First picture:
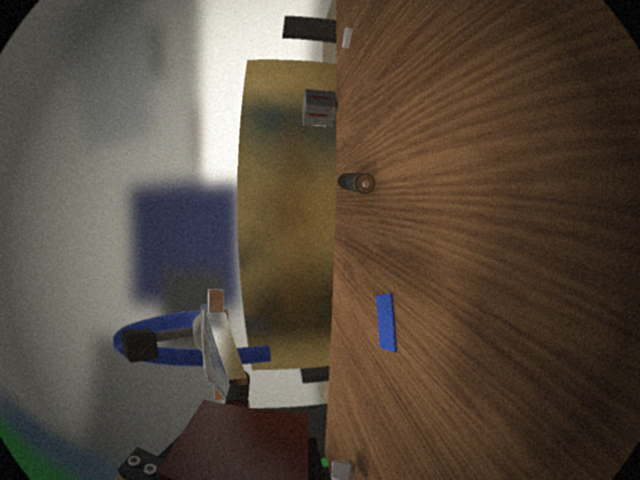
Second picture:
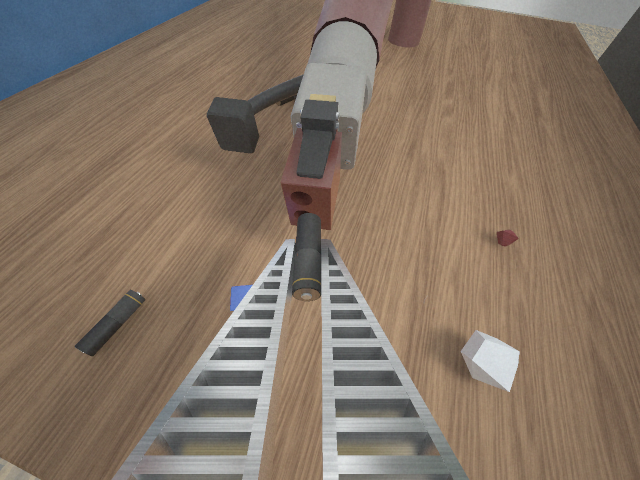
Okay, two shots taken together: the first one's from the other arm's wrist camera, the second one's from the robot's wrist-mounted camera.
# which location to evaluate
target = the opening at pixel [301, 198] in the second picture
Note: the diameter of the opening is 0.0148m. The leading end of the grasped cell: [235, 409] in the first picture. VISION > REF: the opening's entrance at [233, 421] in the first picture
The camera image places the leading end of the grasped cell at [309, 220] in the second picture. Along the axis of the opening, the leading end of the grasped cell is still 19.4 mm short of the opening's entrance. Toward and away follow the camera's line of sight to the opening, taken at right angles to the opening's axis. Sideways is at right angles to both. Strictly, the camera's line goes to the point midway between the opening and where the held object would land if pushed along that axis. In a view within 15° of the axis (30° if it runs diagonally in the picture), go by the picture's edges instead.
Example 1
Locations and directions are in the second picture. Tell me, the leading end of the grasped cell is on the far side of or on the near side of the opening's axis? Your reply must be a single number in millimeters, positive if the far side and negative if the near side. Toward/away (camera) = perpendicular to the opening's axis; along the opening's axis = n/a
-7.2

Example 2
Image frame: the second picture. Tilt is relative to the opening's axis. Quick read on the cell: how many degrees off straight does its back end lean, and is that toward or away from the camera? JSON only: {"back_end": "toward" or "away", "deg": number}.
{"back_end": "toward", "deg": 14}

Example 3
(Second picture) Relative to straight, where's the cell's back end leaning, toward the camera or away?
It's leaning toward the camera.
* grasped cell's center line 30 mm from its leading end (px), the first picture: [239, 388]
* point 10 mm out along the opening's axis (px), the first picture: [238, 409]
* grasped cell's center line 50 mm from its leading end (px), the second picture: [306, 295]
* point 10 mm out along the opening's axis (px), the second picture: [298, 211]
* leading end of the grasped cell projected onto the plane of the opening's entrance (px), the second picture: [315, 195]
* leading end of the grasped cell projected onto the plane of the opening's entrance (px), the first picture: [226, 431]

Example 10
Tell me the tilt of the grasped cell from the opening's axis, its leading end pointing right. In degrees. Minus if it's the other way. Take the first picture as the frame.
7

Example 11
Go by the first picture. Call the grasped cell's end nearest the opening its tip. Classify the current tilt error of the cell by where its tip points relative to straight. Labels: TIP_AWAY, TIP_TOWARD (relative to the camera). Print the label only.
TIP_TOWARD

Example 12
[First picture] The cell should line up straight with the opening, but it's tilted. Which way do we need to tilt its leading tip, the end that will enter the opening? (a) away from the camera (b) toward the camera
a
